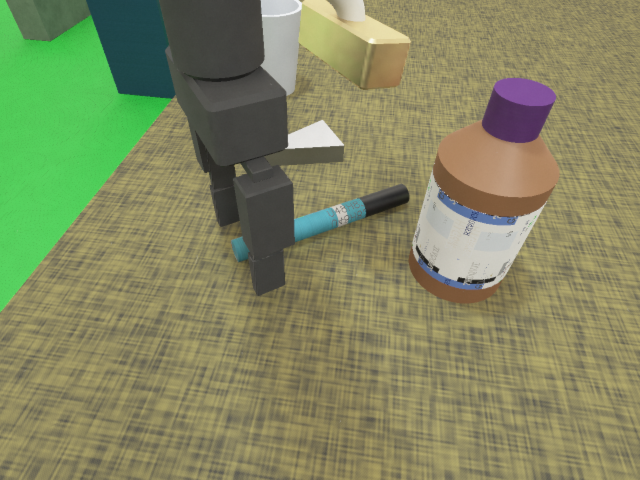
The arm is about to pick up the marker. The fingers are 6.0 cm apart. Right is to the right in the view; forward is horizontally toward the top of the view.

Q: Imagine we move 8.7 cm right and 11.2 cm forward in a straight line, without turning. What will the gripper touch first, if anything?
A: The marker
